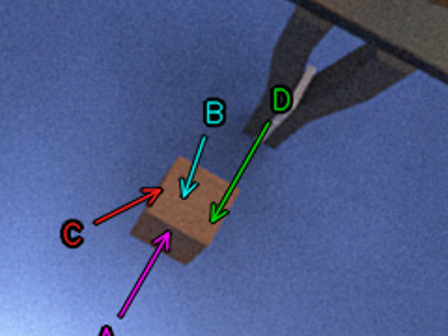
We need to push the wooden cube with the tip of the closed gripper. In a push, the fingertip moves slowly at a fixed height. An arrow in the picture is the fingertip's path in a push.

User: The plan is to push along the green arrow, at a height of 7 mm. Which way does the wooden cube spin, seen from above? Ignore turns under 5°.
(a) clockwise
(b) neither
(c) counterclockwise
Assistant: a

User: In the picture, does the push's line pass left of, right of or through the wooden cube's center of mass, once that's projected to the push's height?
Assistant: Right of it

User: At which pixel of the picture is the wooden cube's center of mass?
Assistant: (182, 212)
